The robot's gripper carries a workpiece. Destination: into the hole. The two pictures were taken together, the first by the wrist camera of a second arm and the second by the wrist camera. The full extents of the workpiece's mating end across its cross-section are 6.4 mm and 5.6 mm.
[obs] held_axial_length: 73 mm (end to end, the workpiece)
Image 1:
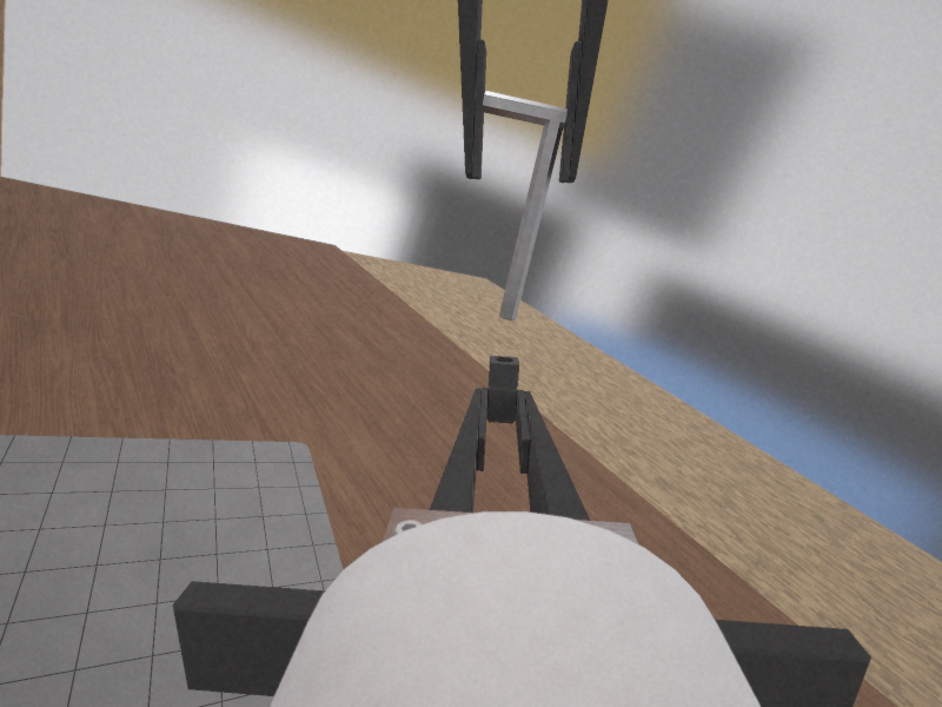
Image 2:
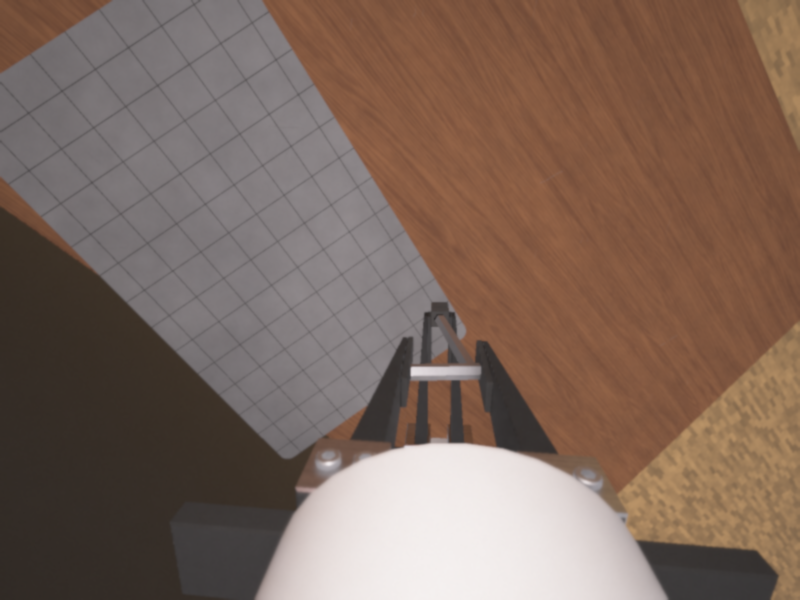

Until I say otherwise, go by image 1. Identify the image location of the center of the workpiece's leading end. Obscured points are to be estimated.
[507, 318]

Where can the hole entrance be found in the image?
[504, 359]

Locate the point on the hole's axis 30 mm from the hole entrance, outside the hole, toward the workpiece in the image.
[509, 278]

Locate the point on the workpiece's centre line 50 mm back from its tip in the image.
[541, 178]

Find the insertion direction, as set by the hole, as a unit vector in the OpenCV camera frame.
[-0.04, 0.96, 0.27]

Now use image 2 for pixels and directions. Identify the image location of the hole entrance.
[439, 319]

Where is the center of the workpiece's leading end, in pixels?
[440, 320]

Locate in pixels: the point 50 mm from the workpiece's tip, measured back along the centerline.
[460, 353]

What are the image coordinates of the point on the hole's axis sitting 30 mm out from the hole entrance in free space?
[440, 334]

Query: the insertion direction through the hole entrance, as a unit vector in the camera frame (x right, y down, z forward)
[0.09, -0.23, 0.97]

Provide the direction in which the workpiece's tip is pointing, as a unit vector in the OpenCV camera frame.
[-0.08, -0.24, 0.97]

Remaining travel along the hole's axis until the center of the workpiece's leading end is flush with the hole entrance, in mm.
14.8 mm

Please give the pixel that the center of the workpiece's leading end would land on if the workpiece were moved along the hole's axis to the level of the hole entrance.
[440, 313]

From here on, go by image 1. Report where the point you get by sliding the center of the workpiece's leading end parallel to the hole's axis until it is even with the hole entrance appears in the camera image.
[504, 356]

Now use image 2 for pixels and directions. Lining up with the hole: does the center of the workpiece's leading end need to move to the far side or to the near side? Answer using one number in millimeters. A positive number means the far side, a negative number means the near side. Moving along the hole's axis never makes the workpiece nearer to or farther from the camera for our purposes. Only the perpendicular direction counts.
3.7

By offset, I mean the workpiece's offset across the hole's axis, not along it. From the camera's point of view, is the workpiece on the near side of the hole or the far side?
The near side.

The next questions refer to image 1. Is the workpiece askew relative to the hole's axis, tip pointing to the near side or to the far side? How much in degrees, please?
0°
